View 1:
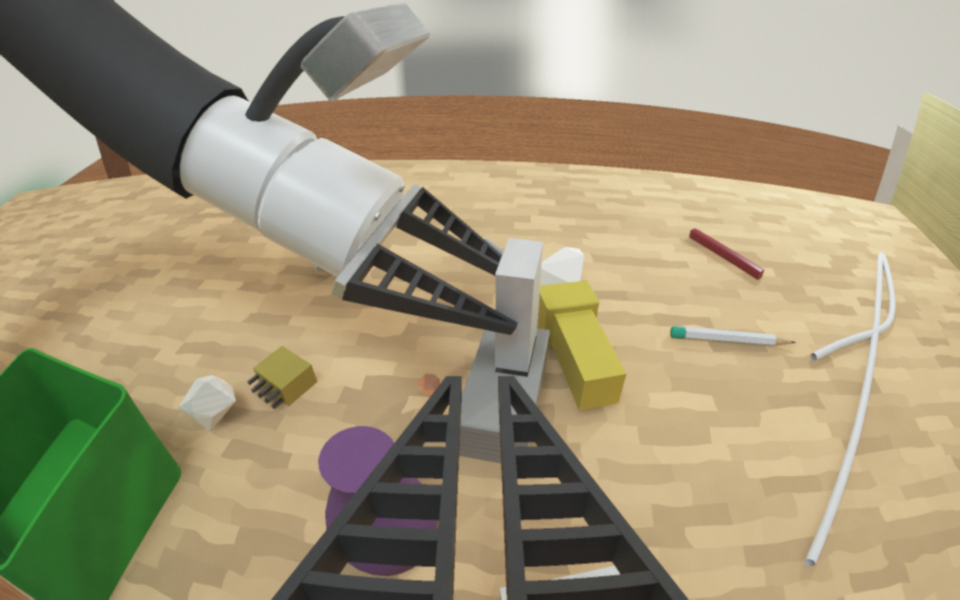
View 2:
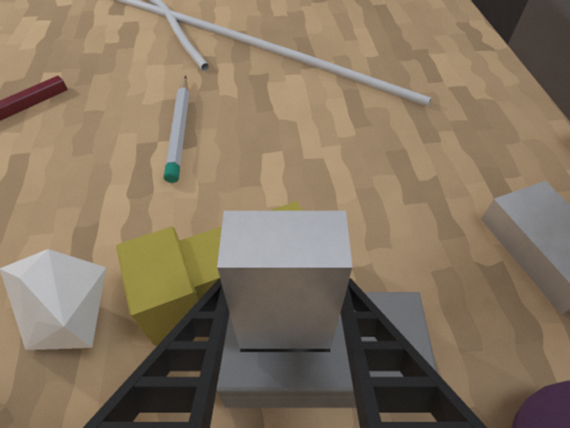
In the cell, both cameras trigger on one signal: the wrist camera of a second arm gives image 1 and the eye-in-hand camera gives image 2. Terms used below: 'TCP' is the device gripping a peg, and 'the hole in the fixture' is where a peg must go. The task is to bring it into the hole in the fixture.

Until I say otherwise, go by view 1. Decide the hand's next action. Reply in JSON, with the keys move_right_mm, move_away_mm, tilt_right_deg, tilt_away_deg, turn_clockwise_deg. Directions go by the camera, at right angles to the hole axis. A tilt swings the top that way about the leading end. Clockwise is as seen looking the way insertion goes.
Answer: {"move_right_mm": 0.1, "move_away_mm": 0.0, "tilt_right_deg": 0, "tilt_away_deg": 0, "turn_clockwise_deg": 0}
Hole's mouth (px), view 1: (516, 353)
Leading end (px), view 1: (516, 348)
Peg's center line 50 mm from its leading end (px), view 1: (519, 280)
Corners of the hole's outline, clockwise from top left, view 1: (506, 331), (536, 335), (527, 377), (494, 372)
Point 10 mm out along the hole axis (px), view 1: (517, 341)
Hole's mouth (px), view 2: (285, 328)
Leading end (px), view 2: (285, 325)
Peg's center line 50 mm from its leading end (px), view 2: (284, 263)
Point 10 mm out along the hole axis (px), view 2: (285, 319)
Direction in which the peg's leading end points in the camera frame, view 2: [0.00, 0.60, 0.80]
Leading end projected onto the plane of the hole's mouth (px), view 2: (285, 328)
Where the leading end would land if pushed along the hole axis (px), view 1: (516, 353)

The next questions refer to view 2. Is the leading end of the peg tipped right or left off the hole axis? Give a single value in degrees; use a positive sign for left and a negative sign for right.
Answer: 0
